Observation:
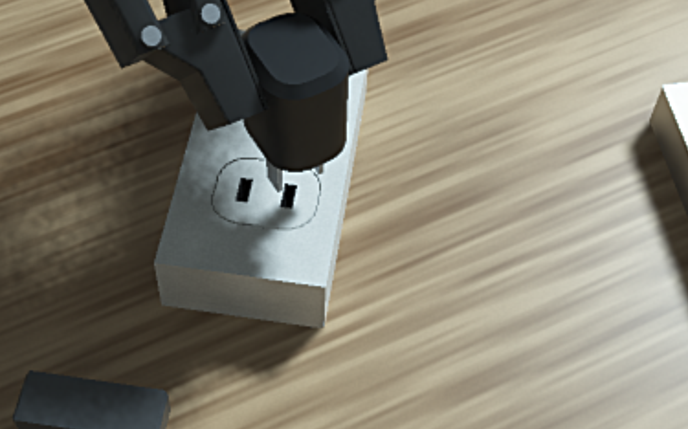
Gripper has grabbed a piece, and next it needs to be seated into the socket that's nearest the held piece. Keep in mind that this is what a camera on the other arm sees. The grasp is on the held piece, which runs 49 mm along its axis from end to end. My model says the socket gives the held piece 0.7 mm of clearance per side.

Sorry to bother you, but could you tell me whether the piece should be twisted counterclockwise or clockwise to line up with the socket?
Clockwise
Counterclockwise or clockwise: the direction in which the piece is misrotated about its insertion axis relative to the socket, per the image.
counterclockwise
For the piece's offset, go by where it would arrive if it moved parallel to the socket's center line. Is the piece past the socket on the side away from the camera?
No
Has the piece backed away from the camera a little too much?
No
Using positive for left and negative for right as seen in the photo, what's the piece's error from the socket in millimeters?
-8 mm
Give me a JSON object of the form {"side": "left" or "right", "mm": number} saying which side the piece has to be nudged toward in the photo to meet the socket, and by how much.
{"side": "left", "mm": 8}
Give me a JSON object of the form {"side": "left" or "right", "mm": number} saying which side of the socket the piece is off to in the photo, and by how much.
{"side": "right", "mm": 8}
